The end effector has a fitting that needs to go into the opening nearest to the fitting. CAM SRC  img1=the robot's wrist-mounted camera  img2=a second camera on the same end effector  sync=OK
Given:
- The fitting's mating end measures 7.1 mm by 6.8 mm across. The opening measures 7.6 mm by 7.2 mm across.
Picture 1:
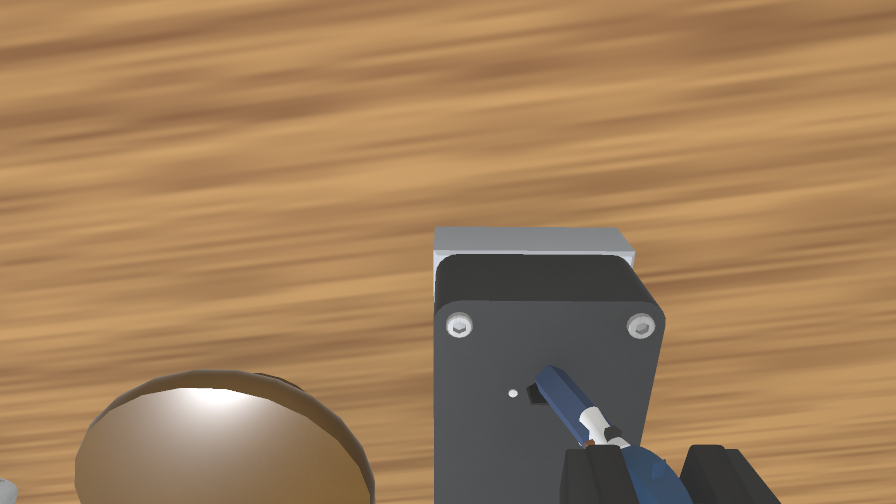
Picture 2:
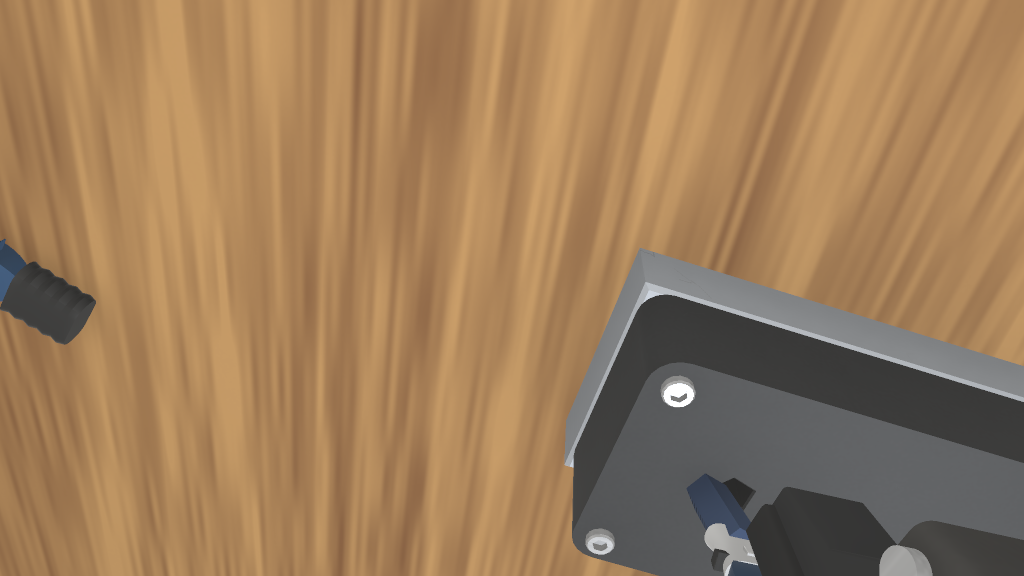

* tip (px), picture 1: x=548, y=377
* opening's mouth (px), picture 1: x=544, y=392
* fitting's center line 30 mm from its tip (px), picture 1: x=635, y=482
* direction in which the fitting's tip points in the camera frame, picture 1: [-0.33, -0.39, 0.86]
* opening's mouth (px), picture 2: x=731, y=495
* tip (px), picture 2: x=705, y=491
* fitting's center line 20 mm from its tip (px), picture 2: x=743, y=554
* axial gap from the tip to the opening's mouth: 1.2 mm
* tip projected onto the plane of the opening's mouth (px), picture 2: x=704, y=486
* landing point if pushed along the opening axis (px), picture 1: x=547, y=373
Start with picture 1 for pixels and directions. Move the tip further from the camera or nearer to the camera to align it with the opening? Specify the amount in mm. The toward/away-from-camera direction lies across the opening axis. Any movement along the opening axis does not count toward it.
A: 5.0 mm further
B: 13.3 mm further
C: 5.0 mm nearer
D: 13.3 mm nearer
A
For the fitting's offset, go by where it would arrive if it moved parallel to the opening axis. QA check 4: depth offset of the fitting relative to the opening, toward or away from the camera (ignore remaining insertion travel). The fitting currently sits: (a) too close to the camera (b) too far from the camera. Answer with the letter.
a
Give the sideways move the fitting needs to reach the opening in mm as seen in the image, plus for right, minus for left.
-1.7 mm
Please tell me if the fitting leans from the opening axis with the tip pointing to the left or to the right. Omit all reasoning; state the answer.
left
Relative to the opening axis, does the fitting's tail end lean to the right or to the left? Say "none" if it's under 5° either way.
right
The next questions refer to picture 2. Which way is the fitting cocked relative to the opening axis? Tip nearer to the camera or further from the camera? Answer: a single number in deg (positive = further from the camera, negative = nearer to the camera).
16
